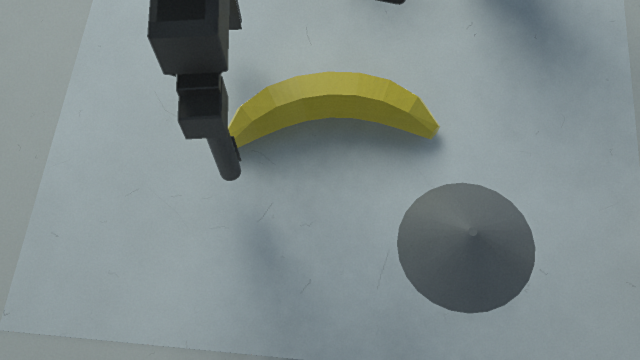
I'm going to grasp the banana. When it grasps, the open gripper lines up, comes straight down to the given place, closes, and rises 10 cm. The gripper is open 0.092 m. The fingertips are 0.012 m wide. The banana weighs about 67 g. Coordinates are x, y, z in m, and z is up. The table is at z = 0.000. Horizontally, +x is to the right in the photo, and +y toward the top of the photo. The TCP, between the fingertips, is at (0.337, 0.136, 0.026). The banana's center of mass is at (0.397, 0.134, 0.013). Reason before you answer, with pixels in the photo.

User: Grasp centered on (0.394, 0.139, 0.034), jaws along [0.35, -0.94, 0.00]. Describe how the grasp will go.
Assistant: Open fingertips: (298, 20) and (353, 142)
Their height above the table: 0.034 m
Way in: clear.
Between the pads: nothing. They close 0.006 m short of it.
Answer: The fingers miss it, and close on air.
